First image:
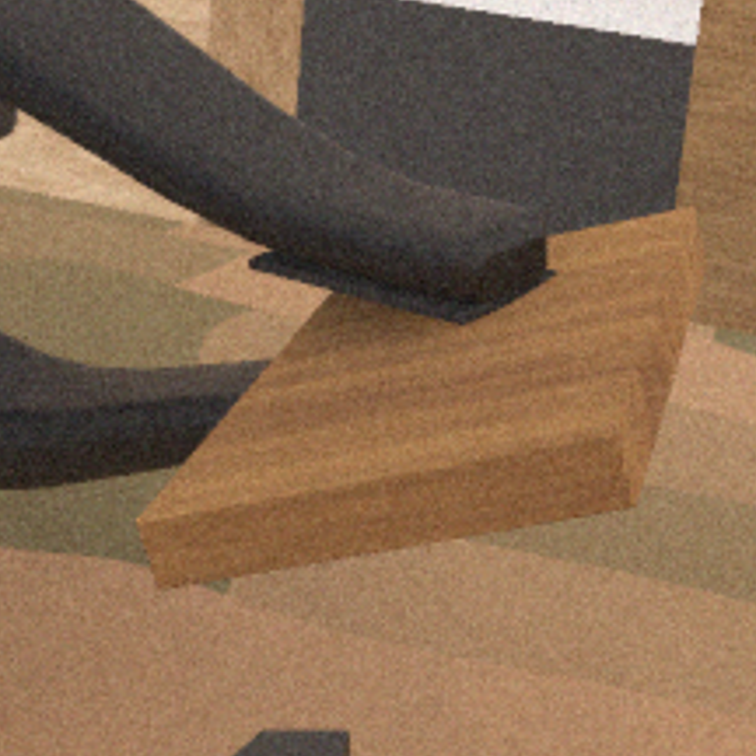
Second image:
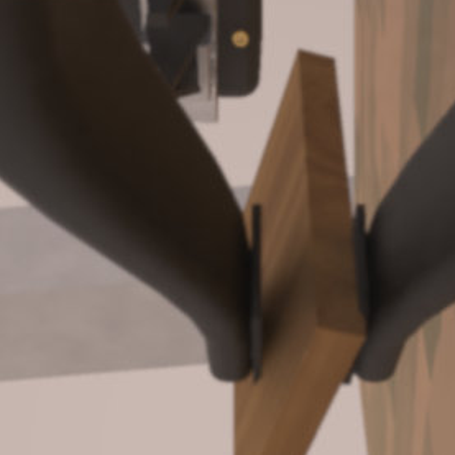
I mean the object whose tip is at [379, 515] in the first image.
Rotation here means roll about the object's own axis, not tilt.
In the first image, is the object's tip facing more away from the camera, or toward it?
Toward
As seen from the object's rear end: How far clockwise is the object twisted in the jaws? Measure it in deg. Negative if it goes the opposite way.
15.9
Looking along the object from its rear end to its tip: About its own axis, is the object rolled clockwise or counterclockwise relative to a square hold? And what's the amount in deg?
Clockwise, 15.9 degrees
